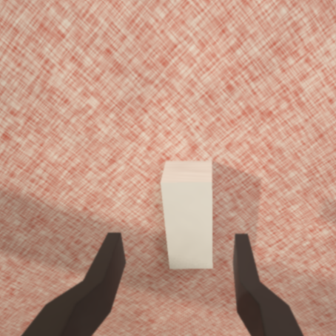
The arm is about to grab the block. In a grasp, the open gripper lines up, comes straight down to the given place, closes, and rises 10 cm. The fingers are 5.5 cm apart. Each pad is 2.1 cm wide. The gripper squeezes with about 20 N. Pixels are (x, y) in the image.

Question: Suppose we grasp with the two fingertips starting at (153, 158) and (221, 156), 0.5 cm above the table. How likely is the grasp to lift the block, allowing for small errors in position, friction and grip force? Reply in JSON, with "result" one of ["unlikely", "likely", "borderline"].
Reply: {"result": "likely"}
